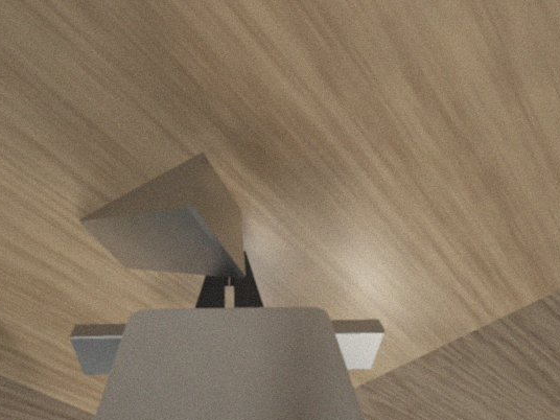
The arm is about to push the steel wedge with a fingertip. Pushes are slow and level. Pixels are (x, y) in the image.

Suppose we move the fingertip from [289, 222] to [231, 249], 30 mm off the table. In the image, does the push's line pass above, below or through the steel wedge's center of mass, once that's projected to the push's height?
Below it

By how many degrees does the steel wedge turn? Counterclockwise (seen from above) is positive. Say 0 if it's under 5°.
-16
